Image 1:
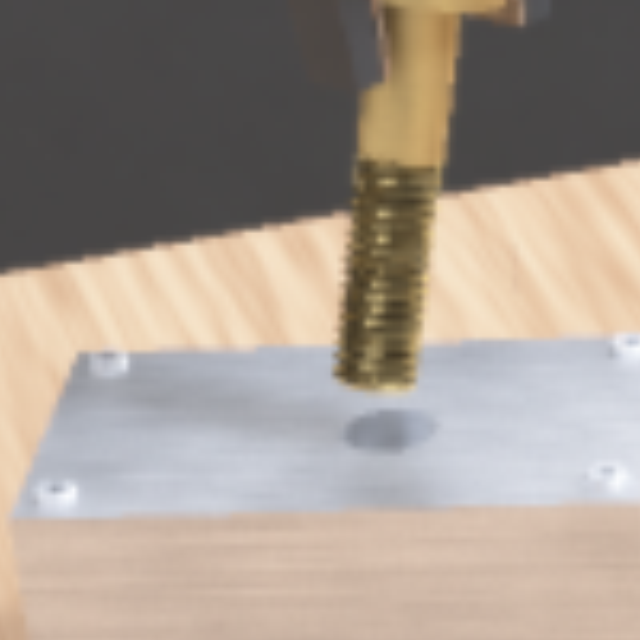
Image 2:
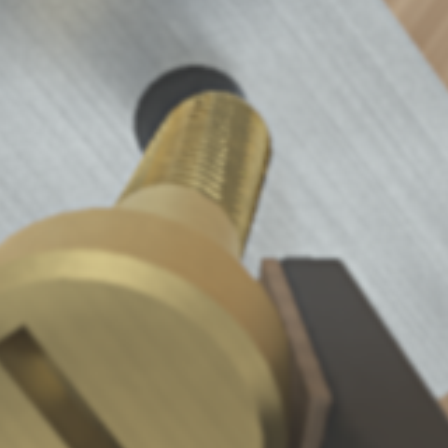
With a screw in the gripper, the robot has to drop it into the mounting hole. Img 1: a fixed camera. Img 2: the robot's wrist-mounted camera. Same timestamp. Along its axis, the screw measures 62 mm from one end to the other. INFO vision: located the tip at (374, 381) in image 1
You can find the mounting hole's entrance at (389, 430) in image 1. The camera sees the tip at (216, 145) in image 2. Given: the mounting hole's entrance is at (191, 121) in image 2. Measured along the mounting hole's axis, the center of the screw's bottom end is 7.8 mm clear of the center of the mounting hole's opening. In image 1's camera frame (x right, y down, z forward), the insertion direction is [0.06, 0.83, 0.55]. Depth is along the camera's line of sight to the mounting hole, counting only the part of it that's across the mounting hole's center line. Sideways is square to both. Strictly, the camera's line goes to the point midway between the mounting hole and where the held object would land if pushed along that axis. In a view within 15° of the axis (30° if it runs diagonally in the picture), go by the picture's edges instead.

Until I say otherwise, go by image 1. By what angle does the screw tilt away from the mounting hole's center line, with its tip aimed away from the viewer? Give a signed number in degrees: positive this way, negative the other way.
-8
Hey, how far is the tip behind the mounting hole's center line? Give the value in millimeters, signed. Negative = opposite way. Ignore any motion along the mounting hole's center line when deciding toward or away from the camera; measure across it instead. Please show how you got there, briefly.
Image 1: tip at (374, 381), mounting hole at (389, 430)
Image 2: tip at (216, 145), mounting hole at (191, 121)
Let g be the gap along the axis, d the offset away from image 1's camera, and s the offset to the right in image 1
s ≈ -1.3 mm
In image 1 it looks 6.6 mm out along the axis: 0.9 g + 0.43 d = 6.6
In image 2 it looks 1.5 mm across the axis (right is positive): -0.9 d - 0.44 s = 1.5
Solving: g = 7.8 mm, d = -1.0 mm
Answer: -1.0
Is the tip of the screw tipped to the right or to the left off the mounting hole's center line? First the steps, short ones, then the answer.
Tip at (374, 381)
50 mm back along its center line: (416, 14)
If it were straight, that would be at (332, 29)
The difference has a component of 85.2 px to the right
At about 7.7 px/mm, that's 85.2 / 7.7 = 11.1 mm
Its back end leans asin(11.1 / 50) = 13° that way, so its tip points to the left
Answer: Left
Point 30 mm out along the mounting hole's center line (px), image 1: (365, 225)
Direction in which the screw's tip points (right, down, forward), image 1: [-0.15, 0.91, 0.40]
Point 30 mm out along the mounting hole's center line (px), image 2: (233, 224)
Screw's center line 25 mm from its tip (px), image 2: (180, 225)
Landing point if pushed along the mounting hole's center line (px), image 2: (206, 122)
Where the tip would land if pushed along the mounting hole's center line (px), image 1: (380, 434)
